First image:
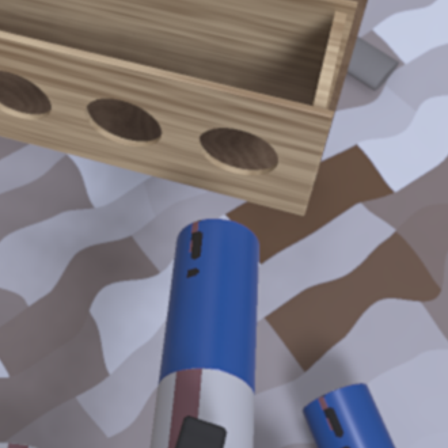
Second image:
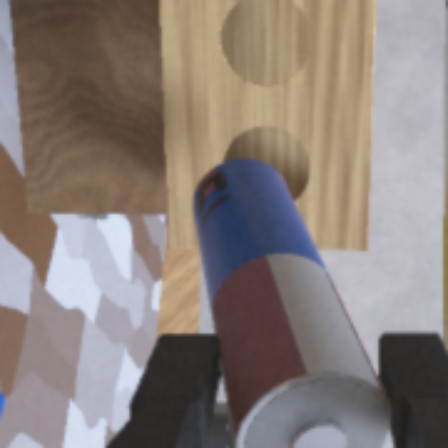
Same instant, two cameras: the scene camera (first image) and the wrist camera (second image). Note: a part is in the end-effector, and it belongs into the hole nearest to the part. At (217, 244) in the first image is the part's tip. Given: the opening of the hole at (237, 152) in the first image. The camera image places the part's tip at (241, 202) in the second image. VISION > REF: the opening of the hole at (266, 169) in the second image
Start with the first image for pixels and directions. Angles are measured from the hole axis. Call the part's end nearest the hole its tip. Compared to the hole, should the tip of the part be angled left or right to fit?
Right.

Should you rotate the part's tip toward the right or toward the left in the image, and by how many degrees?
Toward the right, 9°

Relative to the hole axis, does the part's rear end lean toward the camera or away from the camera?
Toward

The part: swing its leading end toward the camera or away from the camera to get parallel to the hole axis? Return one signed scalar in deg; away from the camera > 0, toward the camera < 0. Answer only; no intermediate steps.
-14

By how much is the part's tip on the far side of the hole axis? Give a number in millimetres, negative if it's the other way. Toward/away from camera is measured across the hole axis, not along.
+3.8

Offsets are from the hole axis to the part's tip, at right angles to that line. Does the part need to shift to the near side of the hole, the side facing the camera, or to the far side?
near

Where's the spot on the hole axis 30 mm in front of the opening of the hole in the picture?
(208, 253)

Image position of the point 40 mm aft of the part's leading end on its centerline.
(206, 392)

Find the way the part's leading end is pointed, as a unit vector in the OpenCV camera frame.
[0.11, -0.64, 0.76]

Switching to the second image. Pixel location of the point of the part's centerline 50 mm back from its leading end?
(286, 343)

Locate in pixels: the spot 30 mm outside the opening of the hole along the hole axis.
(257, 202)

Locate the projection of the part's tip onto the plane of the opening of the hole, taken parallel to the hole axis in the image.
(250, 174)

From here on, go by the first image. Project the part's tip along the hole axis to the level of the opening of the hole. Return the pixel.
(241, 161)

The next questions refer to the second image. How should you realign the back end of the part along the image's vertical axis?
Tilt it up

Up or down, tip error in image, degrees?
Up 10°
